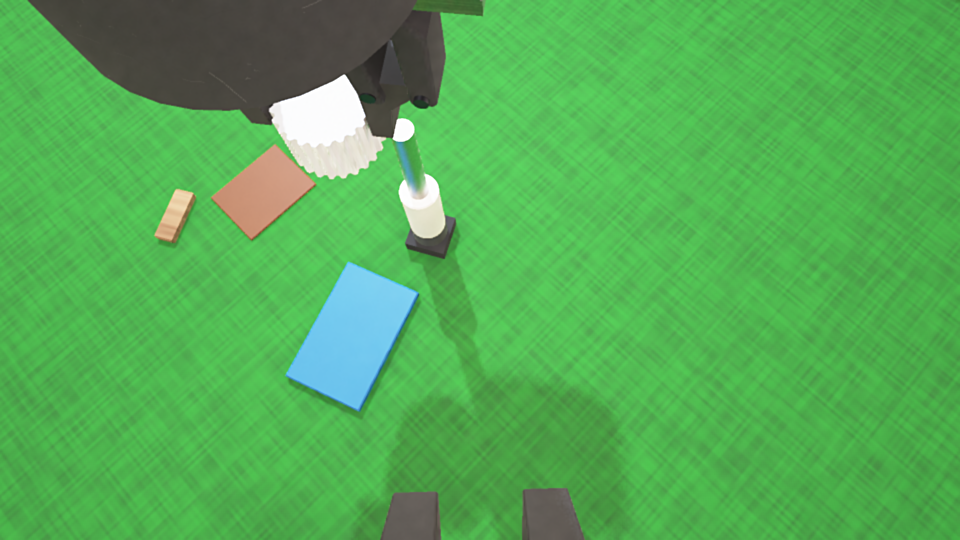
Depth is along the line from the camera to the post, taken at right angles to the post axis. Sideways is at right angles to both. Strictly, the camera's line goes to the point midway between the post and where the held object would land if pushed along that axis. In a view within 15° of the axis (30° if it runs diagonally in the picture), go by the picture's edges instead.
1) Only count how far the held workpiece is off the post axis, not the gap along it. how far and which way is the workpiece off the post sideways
21.4 mm left
